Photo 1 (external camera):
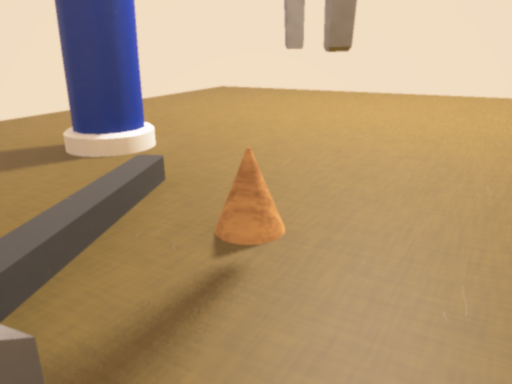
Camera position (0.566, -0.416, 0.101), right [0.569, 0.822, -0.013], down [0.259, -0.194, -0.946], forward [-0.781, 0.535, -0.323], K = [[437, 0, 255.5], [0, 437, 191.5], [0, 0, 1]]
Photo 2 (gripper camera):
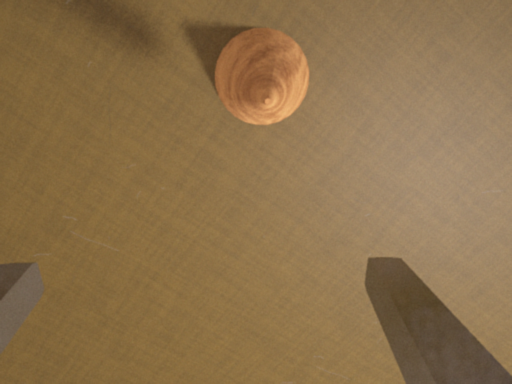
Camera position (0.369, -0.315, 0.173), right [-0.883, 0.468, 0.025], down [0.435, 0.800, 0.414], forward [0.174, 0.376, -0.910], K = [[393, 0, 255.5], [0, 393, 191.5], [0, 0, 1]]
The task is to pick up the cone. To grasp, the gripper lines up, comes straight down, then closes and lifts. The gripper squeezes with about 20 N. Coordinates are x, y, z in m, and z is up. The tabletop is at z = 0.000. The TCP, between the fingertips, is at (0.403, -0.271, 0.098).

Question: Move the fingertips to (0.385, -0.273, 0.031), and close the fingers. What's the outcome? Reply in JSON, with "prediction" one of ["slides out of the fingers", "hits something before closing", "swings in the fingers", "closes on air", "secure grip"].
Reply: {"prediction": "closes on air"}

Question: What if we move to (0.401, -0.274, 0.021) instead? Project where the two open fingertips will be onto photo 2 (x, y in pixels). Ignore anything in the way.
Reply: (131, 153) and (316, 151)

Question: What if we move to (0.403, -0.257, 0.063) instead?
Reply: (121, 241) and (352, 238)

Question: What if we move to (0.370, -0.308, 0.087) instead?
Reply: (69, 48) and (433, 47)

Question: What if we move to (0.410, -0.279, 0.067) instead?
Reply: (54, 203) and (306, 200)
